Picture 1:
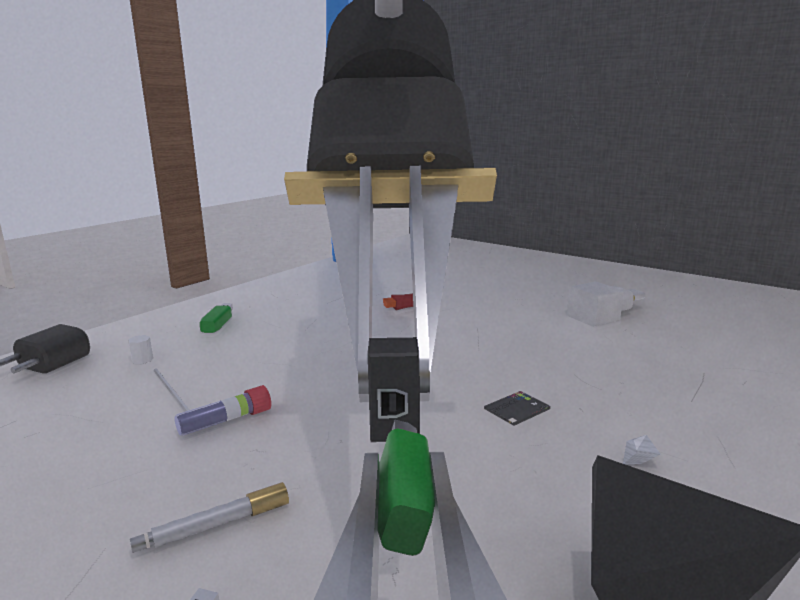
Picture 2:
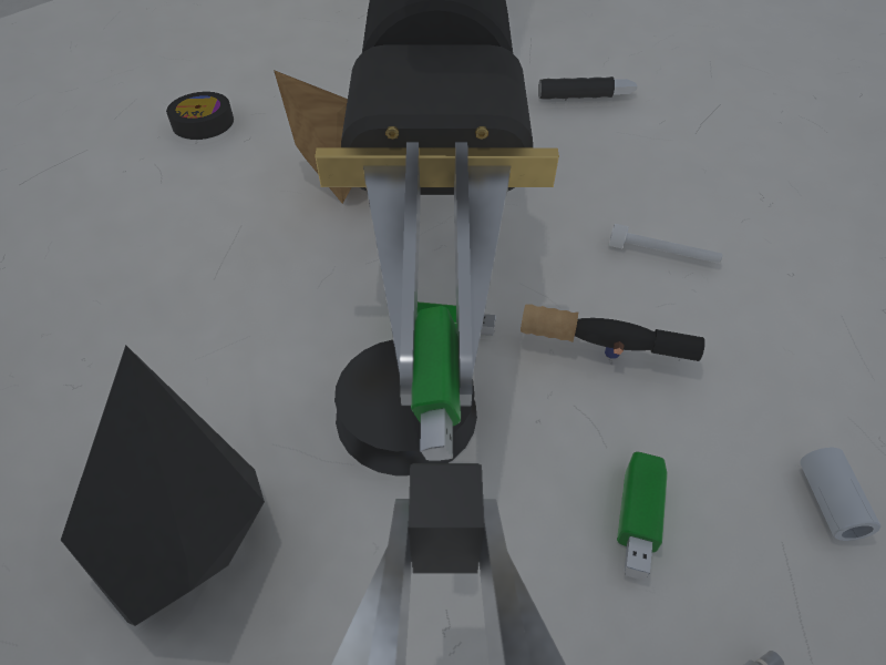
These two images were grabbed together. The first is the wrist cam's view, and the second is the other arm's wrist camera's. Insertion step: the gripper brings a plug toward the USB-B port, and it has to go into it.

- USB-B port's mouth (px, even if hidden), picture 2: [447, 492]

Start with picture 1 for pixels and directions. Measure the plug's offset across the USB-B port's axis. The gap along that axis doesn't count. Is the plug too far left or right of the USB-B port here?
right

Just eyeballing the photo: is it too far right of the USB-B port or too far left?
It's too far right.
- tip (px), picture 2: [436, 454]
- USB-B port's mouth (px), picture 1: [392, 403]

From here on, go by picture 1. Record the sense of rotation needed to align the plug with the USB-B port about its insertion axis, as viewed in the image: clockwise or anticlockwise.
anticlockwise
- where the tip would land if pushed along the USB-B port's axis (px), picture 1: [401, 414]
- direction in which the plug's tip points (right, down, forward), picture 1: [-0.01, -0.25, 0.97]
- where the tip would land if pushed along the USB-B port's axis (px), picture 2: [435, 498]
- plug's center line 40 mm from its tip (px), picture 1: [405, 511]
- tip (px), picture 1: [402, 433]
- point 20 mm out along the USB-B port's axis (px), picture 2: [446, 424]

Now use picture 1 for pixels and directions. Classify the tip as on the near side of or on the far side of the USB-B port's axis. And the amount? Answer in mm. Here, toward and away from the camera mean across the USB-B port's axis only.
far side, 4.0 mm

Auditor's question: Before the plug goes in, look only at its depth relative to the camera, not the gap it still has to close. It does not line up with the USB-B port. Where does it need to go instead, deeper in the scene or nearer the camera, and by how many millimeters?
Nearer the camera, 4.0 mm
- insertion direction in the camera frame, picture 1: [-0.01, -0.27, 0.96]
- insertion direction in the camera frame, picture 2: [0.00, 0.79, -0.61]
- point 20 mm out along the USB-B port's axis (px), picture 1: [393, 433]
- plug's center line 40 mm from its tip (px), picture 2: [436, 337]

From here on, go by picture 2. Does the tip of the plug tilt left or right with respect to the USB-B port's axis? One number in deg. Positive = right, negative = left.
-0.1

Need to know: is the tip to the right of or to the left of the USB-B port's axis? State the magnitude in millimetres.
left, 3.0 mm

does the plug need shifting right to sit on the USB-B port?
yes

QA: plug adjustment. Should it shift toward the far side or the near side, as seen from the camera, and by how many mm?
Near side, 4.0 mm
